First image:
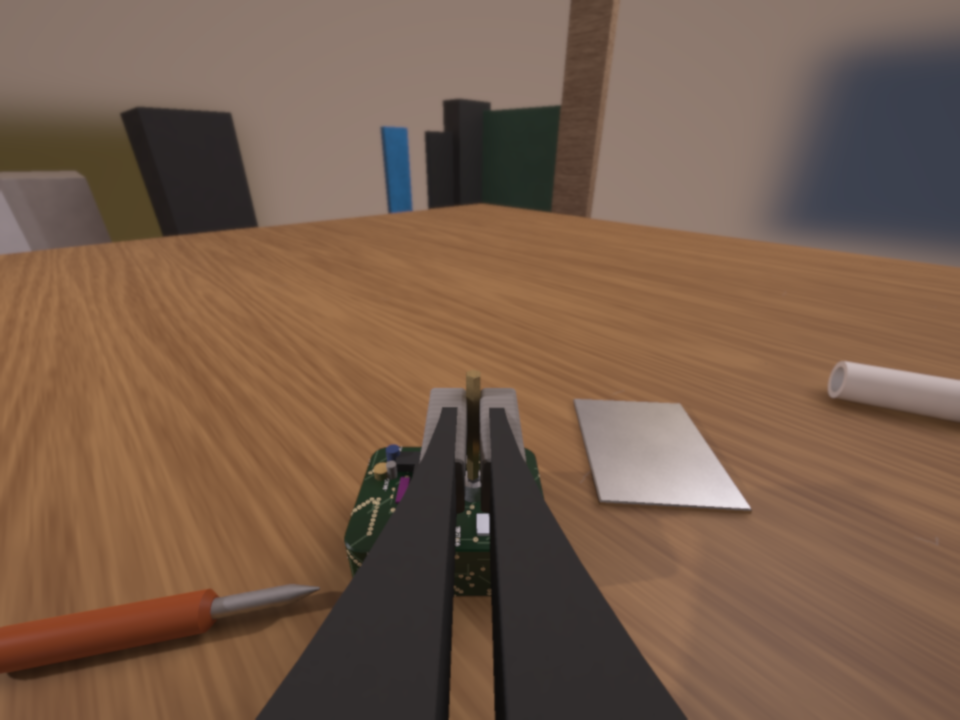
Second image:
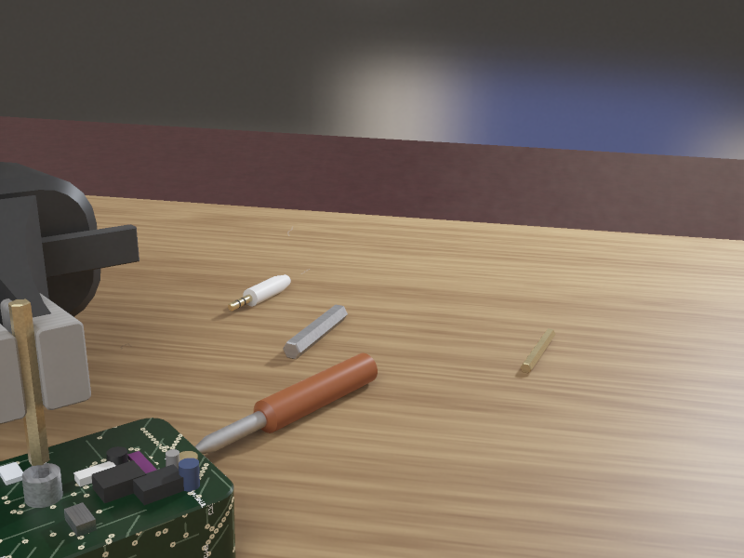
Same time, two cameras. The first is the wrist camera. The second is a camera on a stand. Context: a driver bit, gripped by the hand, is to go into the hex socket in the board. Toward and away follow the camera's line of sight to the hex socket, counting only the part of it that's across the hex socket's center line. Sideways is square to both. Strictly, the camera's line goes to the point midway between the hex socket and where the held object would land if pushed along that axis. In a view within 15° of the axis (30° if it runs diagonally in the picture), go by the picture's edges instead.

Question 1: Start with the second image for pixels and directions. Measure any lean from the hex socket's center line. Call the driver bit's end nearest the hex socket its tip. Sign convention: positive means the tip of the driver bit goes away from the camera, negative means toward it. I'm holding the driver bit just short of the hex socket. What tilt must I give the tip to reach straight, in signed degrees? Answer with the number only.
2

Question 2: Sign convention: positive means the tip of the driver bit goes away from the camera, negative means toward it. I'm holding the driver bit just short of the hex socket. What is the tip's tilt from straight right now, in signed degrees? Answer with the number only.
-2

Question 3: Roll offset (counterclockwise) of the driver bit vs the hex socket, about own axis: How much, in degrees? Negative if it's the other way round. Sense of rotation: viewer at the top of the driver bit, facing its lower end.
0

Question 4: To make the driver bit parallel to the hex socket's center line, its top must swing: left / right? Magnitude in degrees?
0°

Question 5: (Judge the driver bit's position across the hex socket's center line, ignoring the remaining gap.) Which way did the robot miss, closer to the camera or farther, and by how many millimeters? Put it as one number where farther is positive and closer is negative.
+1 mm

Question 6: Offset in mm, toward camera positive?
-1 mm
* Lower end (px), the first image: [473, 475]
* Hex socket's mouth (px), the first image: [473, 478]
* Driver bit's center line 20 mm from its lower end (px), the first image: [473, 426]
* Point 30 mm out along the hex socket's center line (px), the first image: [474, 401]
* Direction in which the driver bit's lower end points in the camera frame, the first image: [-0.01, 0.87, 0.50]
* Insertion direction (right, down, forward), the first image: [-0.01, 0.88, 0.47]
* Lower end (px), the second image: [39, 461]
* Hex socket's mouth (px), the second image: [41, 473]
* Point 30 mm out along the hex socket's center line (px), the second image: [27, 352]
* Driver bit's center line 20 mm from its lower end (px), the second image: [29, 381]
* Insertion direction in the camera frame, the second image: [-0.03, 0.94, 0.34]
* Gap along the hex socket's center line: 2 mm
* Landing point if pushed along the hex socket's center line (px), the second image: [40, 470]
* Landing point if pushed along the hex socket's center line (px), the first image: [472, 481]

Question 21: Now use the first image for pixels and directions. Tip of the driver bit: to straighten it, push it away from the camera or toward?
Toward

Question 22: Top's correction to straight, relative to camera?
2° away from the camera.
